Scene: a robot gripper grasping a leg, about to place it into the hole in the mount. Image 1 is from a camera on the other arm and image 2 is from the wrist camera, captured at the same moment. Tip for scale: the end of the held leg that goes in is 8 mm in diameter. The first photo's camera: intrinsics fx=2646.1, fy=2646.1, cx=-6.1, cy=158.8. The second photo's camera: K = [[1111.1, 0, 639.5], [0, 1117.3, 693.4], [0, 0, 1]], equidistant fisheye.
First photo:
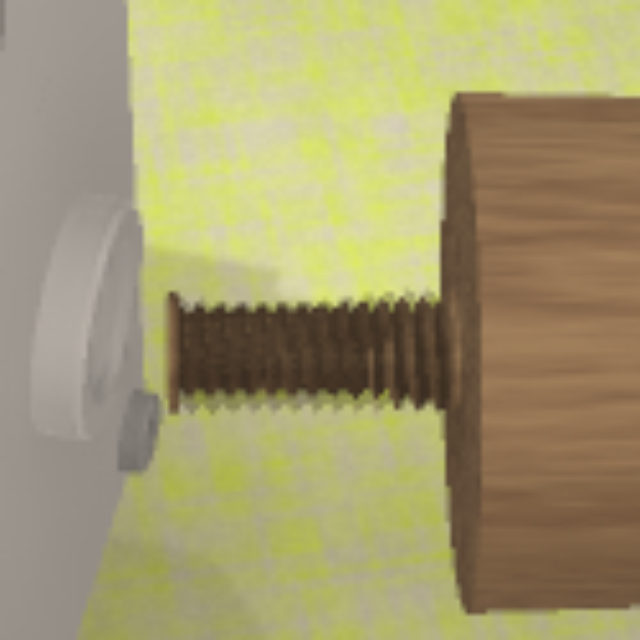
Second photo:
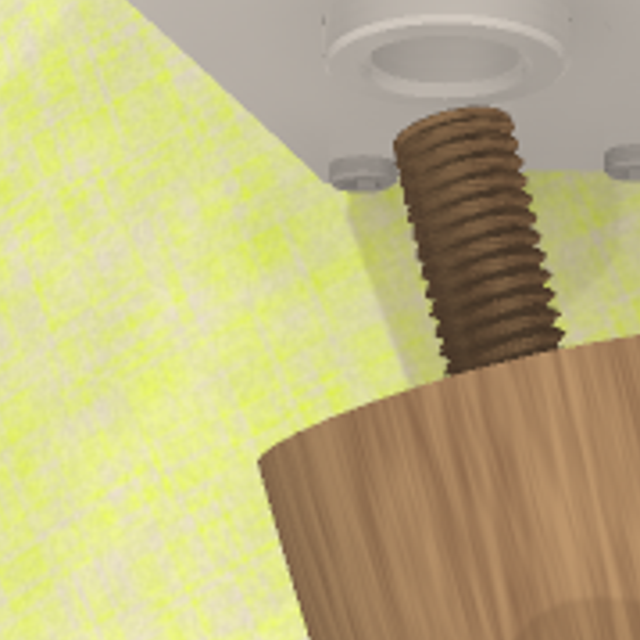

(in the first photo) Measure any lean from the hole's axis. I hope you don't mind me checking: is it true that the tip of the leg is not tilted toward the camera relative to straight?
No
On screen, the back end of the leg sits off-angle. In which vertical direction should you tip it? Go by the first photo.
Down
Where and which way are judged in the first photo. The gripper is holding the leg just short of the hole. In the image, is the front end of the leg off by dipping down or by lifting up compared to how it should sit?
down
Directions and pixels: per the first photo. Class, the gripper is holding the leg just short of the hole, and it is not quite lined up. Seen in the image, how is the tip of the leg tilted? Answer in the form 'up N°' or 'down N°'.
down 11°
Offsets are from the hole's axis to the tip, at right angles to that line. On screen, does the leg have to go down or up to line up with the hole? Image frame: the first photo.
Up
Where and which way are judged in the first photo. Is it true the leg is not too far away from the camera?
No
